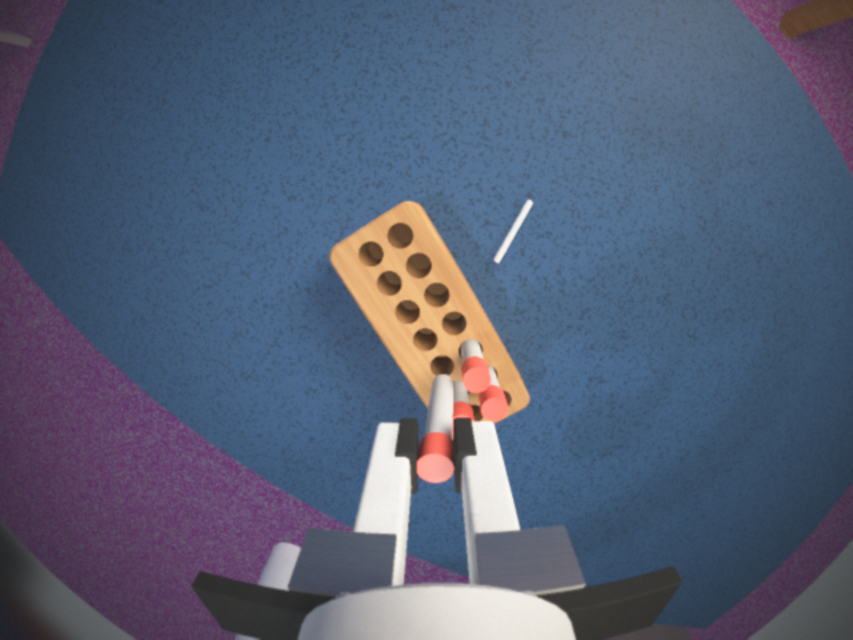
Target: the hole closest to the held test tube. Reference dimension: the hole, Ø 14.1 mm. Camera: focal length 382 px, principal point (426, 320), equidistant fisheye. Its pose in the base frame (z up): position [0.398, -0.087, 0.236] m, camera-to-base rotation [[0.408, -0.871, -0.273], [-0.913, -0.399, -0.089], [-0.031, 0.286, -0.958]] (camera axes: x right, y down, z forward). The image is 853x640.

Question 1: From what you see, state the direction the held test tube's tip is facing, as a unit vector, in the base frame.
[0.02, -0.04, -1.00]

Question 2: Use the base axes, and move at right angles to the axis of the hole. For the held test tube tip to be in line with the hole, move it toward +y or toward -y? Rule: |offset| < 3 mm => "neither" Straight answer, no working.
neither

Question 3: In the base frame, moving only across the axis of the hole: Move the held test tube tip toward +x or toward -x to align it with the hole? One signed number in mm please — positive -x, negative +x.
+1.0

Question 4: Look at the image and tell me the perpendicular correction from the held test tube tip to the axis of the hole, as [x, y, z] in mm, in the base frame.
[-1.0, -0.2, 0.0]

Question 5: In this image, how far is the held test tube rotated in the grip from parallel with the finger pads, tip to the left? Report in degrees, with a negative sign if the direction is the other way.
-4

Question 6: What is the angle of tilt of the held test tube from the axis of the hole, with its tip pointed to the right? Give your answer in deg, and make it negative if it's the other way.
+3

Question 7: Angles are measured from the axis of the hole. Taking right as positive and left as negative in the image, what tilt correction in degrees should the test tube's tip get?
-3°
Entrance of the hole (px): (442, 366)
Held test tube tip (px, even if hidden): (443, 383)
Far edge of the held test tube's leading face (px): (443, 391)
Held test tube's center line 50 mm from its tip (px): (437, 437)
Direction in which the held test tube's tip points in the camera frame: [0.08, -0.29, 0.95]
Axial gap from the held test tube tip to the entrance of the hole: 24.6 mm
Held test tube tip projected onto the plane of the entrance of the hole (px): (442, 364)
